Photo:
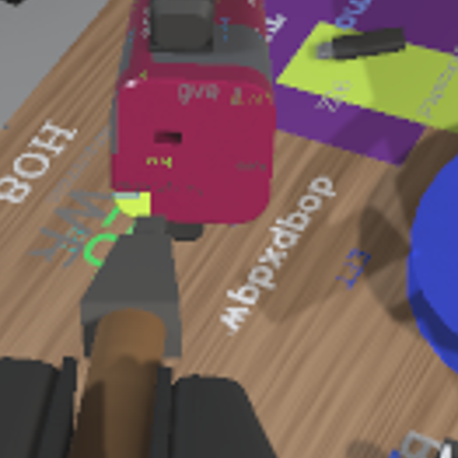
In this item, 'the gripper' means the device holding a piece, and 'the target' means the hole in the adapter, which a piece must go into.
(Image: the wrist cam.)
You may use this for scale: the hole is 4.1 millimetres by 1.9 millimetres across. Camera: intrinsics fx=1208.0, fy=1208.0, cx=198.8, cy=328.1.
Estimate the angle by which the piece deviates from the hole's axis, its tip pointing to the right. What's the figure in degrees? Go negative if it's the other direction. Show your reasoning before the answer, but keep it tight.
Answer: Tip at (150, 219)
30 mm back along its center line: (129, 344)
If it were straight, that would be at (137, 347)
The difference has a component of 8.9 px to the left
At about 9.45 px/mm, that's 8.9 / 9.45 = 0.9 mm
Its tail end leans asin(0.9 / 30) = 2° that way, so its tip points to the right
So: 2
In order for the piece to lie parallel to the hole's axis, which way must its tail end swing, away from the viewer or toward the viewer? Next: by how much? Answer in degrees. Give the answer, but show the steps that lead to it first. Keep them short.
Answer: If it were straight, the piece would be seen about 27° from end-on
It's seen about 27° from end-on
Its tail end leans 27 - 27 = 0°
So: 0 degrees
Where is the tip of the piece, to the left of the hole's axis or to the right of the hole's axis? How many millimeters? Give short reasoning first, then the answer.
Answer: Tip at (150, 219), hole at (167, 138)
Gap along the axis ≈ 28.1 mm
Pushed straight in, it lands at (159, 133)
Its miss has a component of 8.2 px to the left
Scale that way ≈ 6.81 px/mm
Offset = 8.2 / 6.81 = 1.2 mm
So: Left, 1.2 mm
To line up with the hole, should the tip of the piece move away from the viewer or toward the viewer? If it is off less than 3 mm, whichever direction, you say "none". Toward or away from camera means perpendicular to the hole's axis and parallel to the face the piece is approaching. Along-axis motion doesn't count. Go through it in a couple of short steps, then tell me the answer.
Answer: Tip at (150, 219), hole at (167, 138)
Gap along the axis ≈ 28.1 mm
Pushed straight in, it lands at (159, 133)
Its miss has a component of 3.9 px toward the viewer
Scale that way ≈ 6.34 px/mm
Offset = 3.9 / 6.34 = 0.6 mm
So: none
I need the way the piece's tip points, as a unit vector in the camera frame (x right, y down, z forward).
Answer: [0.04, -0.52, 0.85]
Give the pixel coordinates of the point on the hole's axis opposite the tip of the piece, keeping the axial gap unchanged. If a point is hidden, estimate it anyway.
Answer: (159, 225)
